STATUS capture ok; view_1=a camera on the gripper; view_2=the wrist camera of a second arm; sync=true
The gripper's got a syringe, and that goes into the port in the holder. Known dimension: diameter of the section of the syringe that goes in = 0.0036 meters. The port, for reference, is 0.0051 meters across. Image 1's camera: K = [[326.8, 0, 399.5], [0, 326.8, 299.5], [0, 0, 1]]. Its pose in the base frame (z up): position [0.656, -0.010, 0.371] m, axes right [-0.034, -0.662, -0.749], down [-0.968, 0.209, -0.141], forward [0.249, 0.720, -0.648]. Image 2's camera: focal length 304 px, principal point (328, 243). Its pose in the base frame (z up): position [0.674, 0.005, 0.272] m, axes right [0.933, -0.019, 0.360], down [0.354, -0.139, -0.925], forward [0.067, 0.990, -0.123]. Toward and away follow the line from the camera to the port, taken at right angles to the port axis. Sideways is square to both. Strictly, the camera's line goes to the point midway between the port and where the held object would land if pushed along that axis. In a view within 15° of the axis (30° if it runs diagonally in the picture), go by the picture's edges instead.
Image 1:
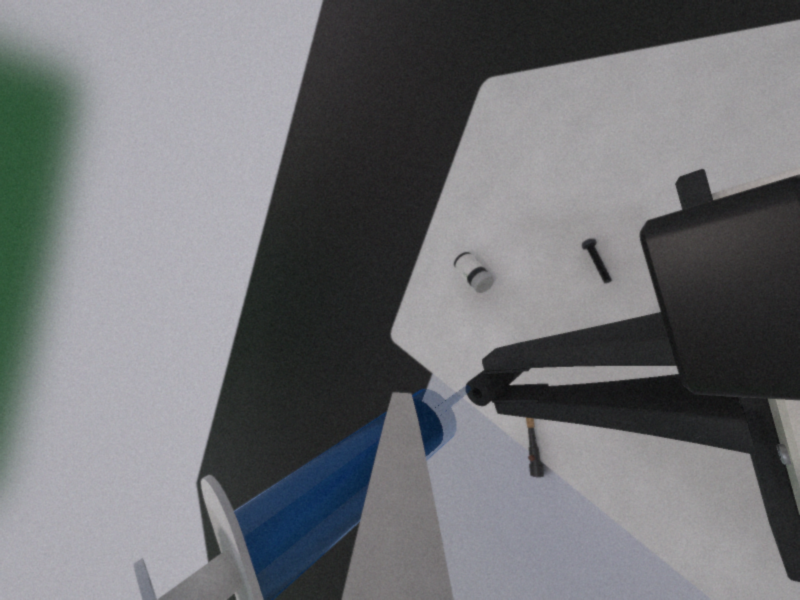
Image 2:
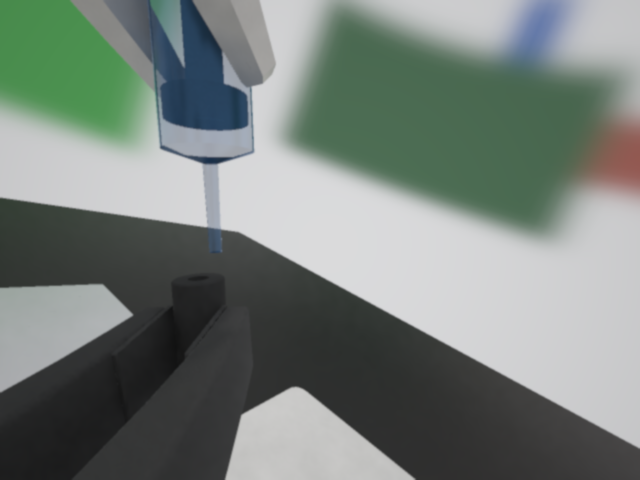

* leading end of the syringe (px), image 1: (468, 388)
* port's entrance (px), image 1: (477, 393)
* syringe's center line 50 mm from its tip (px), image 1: (386, 451)
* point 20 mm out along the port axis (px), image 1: (451, 413)
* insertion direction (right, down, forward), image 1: [0.68, -0.23, 0.69]
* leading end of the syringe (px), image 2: (215, 252)
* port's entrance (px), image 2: (198, 278)
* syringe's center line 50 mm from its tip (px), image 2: (202, 36)
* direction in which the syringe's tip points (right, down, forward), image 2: [0.01, 0.99, 0.14]
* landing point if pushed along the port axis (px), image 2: (217, 279)
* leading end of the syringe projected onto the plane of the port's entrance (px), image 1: (476, 381)
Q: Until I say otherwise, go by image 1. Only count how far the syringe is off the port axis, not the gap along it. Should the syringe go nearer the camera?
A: No
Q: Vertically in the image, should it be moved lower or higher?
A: Lower
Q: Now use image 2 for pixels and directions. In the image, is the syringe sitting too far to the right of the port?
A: Yes
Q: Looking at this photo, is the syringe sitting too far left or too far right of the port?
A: It's sitting too far right.
